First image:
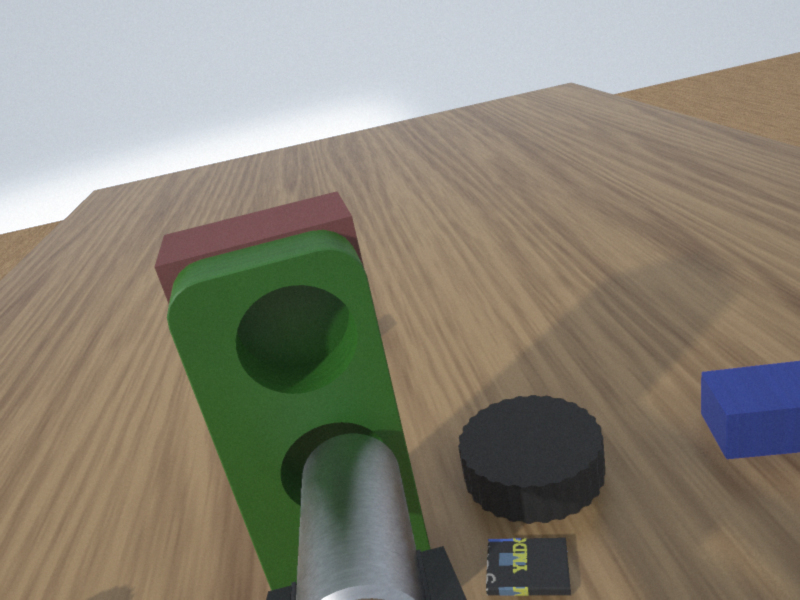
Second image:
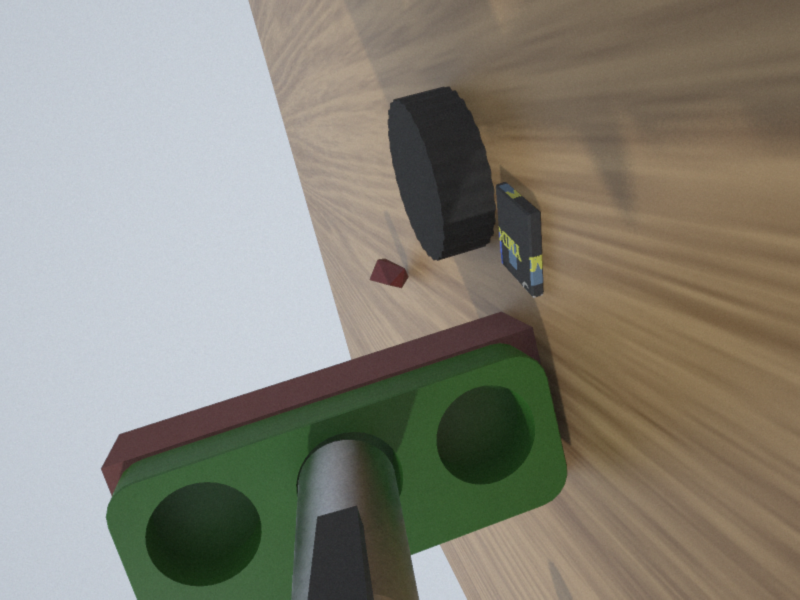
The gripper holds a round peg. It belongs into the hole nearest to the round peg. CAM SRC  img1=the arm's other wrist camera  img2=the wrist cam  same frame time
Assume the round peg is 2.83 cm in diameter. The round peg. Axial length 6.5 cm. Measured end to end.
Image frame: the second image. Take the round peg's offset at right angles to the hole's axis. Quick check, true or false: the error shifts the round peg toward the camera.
True

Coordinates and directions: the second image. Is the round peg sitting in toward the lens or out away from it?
in

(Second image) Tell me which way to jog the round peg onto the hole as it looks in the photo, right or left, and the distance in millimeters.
Right, 1 millimeter

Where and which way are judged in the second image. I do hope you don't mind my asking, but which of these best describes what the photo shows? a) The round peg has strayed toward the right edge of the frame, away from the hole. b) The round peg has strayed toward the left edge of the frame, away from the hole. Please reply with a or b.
b

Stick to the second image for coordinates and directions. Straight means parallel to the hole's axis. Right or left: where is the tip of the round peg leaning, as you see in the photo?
right

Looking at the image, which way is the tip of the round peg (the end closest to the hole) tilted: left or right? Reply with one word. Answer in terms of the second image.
right

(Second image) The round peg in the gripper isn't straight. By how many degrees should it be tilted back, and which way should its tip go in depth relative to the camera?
5°, tip away from the camera
